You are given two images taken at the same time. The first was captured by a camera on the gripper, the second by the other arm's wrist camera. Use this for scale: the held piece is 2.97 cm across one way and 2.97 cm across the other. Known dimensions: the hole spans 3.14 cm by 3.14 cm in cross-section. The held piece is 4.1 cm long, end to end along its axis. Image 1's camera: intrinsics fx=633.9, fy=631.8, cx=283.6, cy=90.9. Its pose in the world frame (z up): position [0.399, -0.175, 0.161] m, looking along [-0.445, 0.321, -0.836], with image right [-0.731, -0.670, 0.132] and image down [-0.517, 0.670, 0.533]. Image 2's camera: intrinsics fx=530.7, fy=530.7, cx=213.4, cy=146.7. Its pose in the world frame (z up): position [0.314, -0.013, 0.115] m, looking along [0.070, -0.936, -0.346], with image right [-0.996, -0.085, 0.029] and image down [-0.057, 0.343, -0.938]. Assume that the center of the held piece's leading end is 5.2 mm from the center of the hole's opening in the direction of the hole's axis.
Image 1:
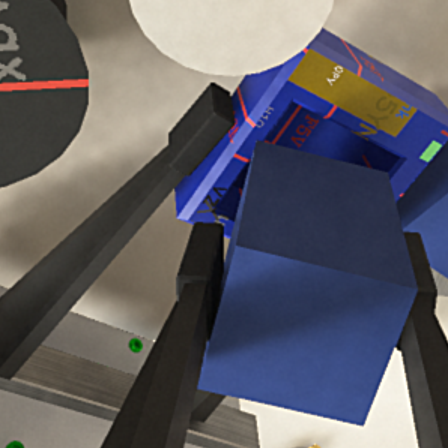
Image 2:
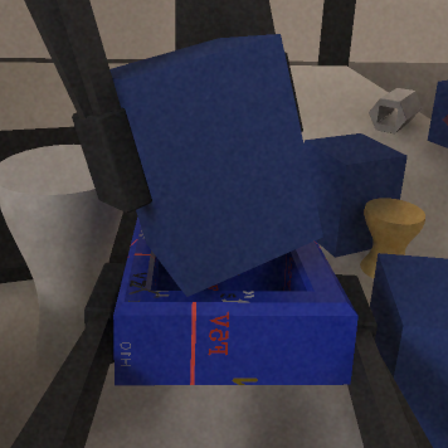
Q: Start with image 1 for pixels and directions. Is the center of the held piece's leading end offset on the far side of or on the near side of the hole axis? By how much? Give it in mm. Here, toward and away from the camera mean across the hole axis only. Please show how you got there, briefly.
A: Image 1: leading end at x=304, y=213, hole at x=310, y=184
Image 2: leading end at x=227, y=240, hole at x=224, y=253
Let g be the gap along the axis, d the offset away from image 1's camera, and s the offset to the right in image 1
s ≈ -3.6 mm
In image 1 it looks 5.6 mm out along the axis: 0.62 g + 0.78 d + 0.02 s = 5.6
In image 2 it looks 2.7 mm out along the axis: 0.9 g - 0.24 d + 0.36 s = 2.7
Solving: g = 5.3 mm, d = 3.1 mm
=> 3.1 mm to the far side
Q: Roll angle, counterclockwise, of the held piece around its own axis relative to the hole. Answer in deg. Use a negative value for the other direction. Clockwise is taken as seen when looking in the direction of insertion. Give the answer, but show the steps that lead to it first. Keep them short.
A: Across its leading end, its midline runs from x=240, y=198 to x=368, y=229
Matched to the hole, that would run from x=249, y=180 to x=358, y=246
So it's rolled about 19° counterclockwise
=> 19
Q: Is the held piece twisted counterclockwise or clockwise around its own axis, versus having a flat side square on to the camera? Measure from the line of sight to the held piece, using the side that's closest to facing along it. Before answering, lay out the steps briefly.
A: Across its leading end, its midline runs from x=240, y=198 to x=368, y=229
Square to the camera, that would run from x=239, y=212 to x=370, y=215
So it's rolled about 14° clockwise
=> Clockwise
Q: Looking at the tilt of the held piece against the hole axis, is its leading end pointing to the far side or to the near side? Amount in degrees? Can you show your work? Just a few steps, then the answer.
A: Leading end at x=304, y=213
30 mm back along its center line: x=303, y=299
If it were straight, that would be at x=341, y=315
The difference has a component of 24.0 px to the near side
At about 3.8 px/mm, that's 24.0 / 3.8 = 6.3 mm
Its back end leans asin(6.3 / 30) = 12° that way, so its leading end points to the far side
=> 12° to the far side
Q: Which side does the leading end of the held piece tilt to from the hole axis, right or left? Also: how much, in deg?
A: 10° right
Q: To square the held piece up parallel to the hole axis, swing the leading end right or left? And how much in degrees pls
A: 10° left
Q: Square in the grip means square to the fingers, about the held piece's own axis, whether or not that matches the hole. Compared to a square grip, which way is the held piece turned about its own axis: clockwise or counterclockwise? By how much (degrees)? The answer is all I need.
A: 13° clockwise
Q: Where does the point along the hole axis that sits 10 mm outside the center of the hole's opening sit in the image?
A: x=321, y=211
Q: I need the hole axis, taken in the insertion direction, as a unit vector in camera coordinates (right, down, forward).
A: [-0.20, -0.46, 0.87]
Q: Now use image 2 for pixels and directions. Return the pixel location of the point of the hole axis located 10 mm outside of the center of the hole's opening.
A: x=226, y=211
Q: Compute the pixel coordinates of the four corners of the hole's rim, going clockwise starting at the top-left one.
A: x=158, y=225, x=281, y=226, x=308, y=288, x=150, y=287
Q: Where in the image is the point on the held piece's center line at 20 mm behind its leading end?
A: x=205, y=154
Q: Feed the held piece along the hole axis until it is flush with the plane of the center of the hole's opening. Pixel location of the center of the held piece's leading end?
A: x=226, y=262
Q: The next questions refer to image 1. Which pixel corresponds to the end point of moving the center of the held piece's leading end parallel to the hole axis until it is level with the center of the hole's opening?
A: x=299, y=199
